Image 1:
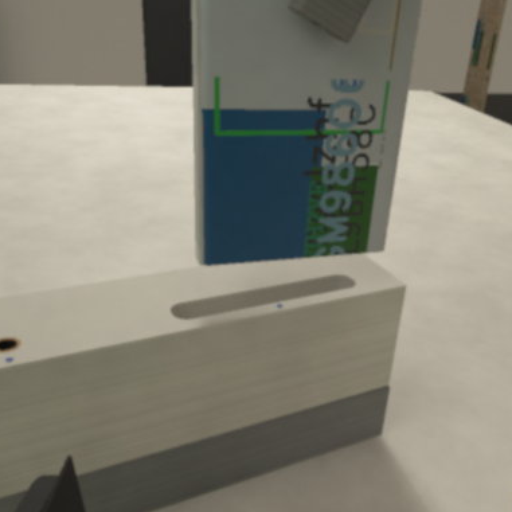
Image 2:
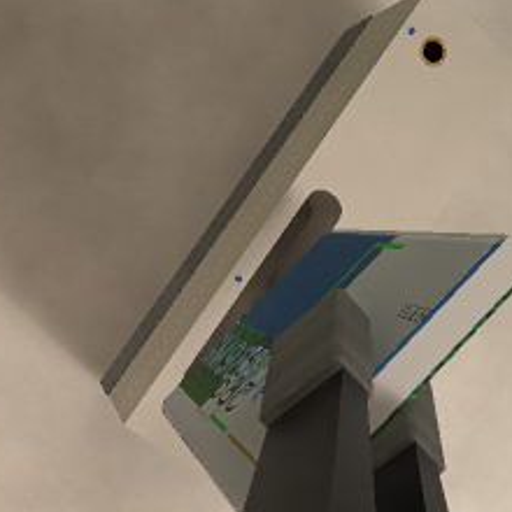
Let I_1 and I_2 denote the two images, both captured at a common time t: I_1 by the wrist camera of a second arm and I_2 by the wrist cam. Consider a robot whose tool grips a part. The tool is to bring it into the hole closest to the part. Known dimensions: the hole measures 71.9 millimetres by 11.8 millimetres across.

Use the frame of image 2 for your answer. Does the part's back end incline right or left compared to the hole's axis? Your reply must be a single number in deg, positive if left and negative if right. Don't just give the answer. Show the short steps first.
Leading end at (255, 327)
50 mm back along its center line: (309, 352)
If it were straight, that would be at (309, 352)
The difference has a component of 0.0 px left
At about 4.28 px/mm, that's 0.0 / 4.28 = 0.0 mm
Its back end leans asin(0.0 / 50) = 0° that way
Answer: 0

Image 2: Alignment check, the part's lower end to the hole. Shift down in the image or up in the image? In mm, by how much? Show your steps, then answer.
Leading end at (255, 327), hole at (262, 296)
Gap along the axis ≈ 15.2 mm
Pushed straight in, it lands at (243, 322)
Its miss has a component of 25.1 px down in the image
Scale that way ≈ 3.45 px/mm
Offset = 25.1 / 3.45 = 7.3 mm
Answer: Up, 7.3 mm

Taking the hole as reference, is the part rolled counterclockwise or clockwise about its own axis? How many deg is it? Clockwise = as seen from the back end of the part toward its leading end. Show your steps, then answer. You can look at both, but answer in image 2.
Across its leading end, its midline runs from (168, 418) to (341, 239)
Matched to the hole, that would run from (184, 430) to (327, 225)
So it's rolled about 9° clockwise
Answer: Clockwise, 9°
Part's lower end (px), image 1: (294, 253)
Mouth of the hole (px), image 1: (268, 295)
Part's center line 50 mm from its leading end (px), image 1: (305, 108)
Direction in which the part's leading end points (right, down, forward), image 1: [-0.08, 0.86, 0.50]
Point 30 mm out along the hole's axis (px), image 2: (290, 305)
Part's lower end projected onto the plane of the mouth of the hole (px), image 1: (292, 291)

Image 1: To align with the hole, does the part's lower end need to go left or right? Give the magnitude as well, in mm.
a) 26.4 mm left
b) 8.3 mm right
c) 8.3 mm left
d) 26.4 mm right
c
